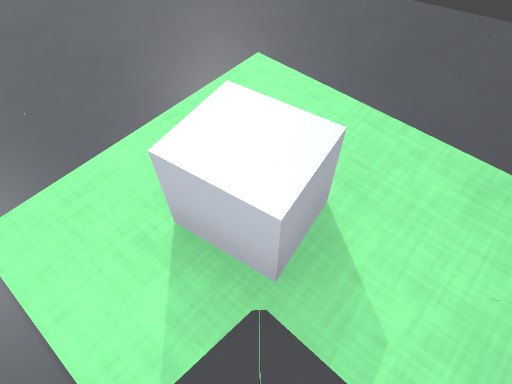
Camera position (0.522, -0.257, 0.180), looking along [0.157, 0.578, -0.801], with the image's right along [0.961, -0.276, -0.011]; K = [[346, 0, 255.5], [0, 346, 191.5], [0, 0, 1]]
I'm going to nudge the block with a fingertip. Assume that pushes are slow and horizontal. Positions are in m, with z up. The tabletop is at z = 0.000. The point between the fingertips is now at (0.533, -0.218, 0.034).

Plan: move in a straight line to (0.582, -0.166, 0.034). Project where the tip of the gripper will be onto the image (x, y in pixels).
(321, 197)

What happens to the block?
It slides along with almost no turn.
